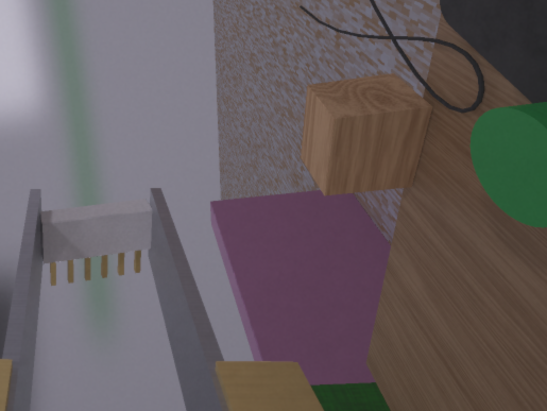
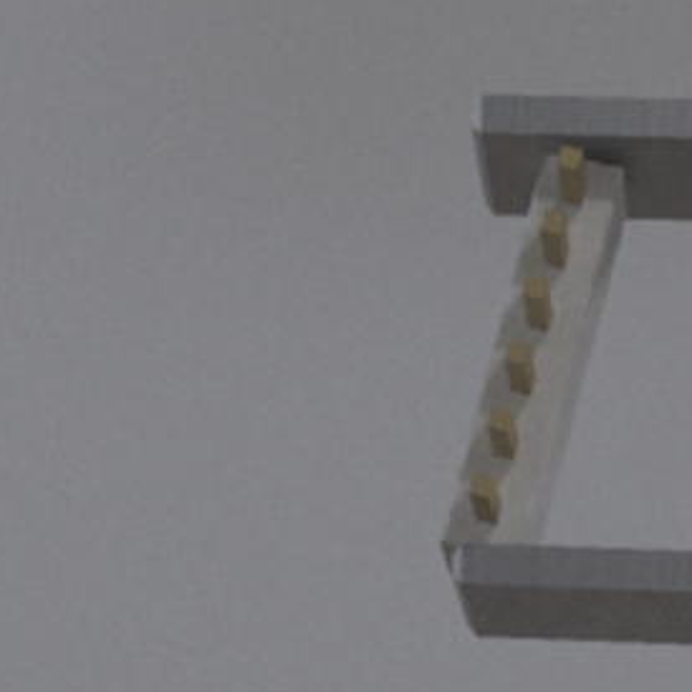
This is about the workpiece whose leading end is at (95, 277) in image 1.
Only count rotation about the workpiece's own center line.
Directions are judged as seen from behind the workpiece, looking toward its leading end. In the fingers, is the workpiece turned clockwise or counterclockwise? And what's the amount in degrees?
Counterclockwise, 12.4 degrees

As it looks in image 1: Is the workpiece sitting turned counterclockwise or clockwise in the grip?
Counterclockwise

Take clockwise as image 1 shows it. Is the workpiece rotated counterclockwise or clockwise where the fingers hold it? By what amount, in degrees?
Counterclockwise, 12.4 degrees

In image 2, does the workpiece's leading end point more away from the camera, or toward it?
Toward

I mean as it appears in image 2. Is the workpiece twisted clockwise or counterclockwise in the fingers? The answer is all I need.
Clockwise

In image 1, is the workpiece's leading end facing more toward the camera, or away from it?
Away
